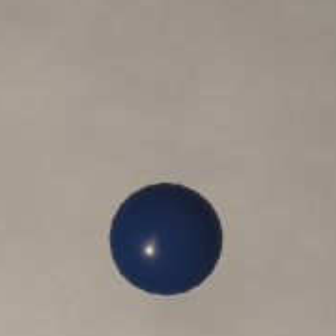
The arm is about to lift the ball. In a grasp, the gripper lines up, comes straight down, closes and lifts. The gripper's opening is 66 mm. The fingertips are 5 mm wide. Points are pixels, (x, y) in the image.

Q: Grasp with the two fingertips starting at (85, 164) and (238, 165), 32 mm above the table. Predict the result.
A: The fingers miss it, and close on air.
